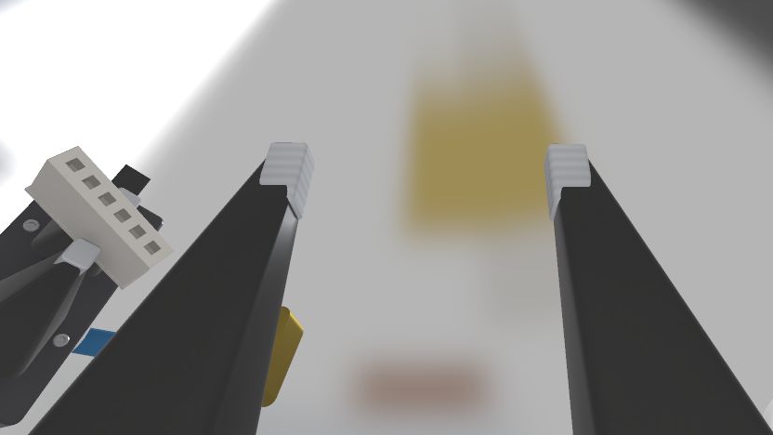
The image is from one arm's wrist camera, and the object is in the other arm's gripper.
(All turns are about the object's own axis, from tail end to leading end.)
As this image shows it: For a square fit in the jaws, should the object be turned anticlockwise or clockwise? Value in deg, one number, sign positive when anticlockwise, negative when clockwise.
20
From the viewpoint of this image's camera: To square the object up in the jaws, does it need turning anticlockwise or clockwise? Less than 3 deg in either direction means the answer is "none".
Anticlockwise
